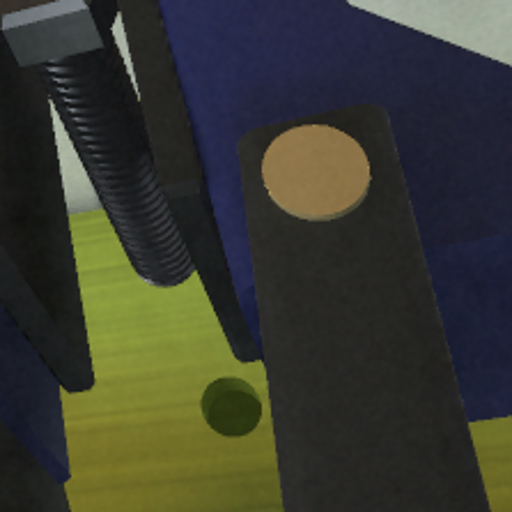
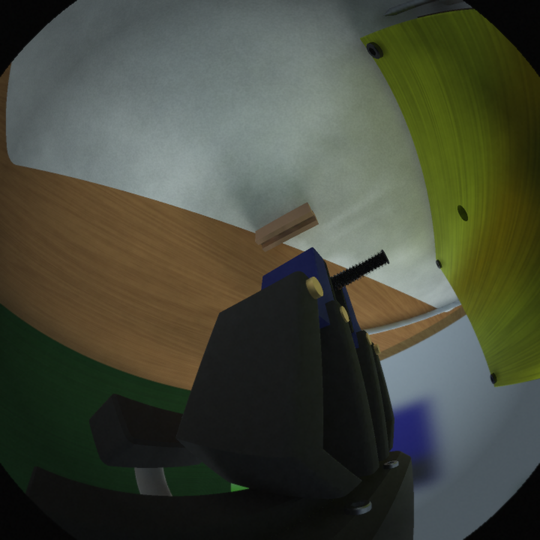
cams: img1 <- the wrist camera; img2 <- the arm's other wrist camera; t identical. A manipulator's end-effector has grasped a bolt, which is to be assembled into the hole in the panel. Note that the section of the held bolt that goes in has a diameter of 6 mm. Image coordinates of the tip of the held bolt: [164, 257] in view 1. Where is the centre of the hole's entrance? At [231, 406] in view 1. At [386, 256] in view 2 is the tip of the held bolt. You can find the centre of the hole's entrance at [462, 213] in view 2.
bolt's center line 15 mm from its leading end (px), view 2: [349, 275]
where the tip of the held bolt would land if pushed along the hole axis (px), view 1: [229, 396]
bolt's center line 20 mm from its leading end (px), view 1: [114, 143]
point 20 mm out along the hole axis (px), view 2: [421, 238]
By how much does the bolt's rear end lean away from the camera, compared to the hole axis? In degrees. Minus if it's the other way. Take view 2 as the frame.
-1
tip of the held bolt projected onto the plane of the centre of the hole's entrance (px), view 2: [460, 211]
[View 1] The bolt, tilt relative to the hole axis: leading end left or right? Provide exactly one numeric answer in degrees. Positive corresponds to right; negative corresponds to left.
-1
